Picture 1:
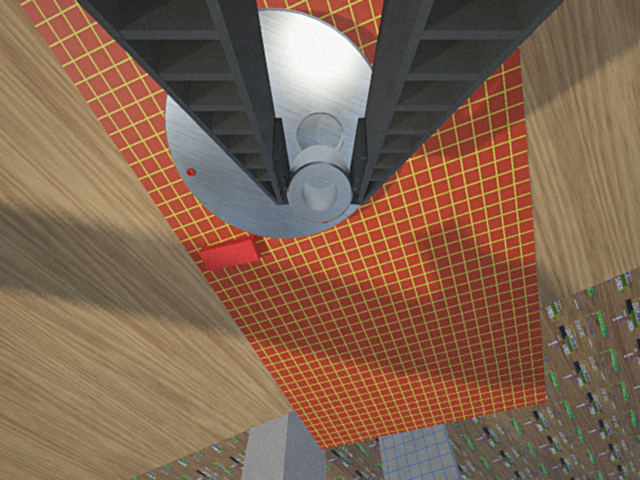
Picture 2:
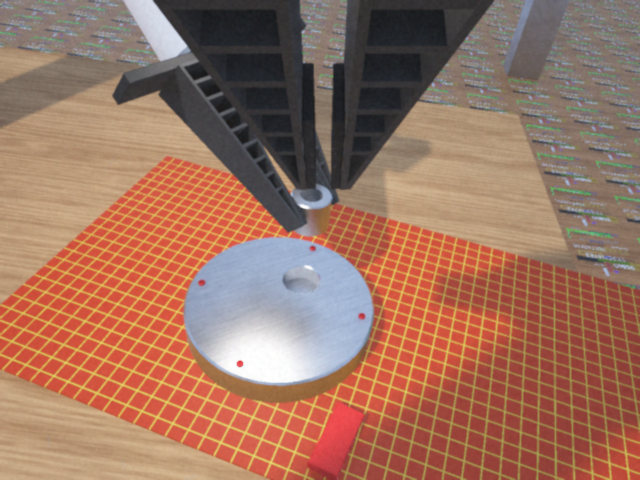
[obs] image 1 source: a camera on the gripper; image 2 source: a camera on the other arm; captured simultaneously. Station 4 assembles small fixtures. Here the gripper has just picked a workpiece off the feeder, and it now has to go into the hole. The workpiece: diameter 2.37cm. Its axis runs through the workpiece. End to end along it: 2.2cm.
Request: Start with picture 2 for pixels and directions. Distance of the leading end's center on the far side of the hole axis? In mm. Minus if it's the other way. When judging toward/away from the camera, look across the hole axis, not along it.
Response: -1.5
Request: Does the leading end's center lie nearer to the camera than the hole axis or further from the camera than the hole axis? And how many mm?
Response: nearer, 1.5 mm
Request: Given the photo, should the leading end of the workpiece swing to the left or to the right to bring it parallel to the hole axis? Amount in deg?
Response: 0°
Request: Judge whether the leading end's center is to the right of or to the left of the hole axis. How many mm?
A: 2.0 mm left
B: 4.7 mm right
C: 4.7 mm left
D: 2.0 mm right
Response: D
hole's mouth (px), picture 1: (320, 137)
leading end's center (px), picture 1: (320, 173)
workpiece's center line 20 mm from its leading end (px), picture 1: (319, 192)
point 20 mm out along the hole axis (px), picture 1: (320, 147)
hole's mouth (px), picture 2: (301, 279)
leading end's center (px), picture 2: (309, 223)
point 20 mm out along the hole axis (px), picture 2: (303, 258)
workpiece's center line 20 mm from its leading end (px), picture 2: (311, 197)
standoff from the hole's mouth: 51.3 mm
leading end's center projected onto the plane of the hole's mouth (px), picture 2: (304, 280)
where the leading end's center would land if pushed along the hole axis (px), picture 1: (320, 142)
